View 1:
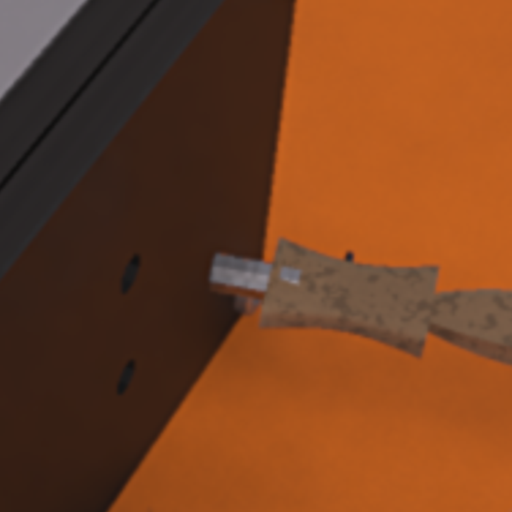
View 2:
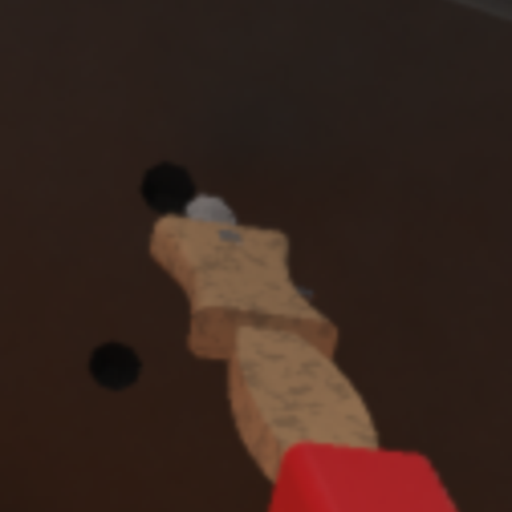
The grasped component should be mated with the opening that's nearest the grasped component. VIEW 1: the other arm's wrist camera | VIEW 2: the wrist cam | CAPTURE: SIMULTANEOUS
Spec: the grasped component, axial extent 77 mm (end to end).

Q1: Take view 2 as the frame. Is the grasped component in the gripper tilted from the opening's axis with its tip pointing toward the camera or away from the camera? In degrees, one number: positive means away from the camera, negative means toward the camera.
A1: -1

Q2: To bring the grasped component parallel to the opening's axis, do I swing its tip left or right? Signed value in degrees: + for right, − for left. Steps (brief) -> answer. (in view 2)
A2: Tip at (206, 218)
30 mm back along its center line: (285, 384)
If it were straight, that would be at (173, 351)
The difference has a component of 117.4 px right
At about 15.06 px/mm, that's 117.4 / 15.06 = 7.8 mm
Its rear end leans asin(7.8 / 30) = 15° that way, so its tip points left
So: 15
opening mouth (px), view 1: (130, 273)
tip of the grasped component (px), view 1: (212, 271)
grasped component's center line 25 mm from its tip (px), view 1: (453, 316)
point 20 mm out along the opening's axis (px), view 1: (304, 343)
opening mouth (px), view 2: (168, 189)
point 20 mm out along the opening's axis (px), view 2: (144, 266)
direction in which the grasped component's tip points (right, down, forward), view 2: [-0.26, -0.53, 0.80]
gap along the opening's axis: 7.8 mm
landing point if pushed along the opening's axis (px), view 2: (213, 190)
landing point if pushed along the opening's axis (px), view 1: (146, 245)
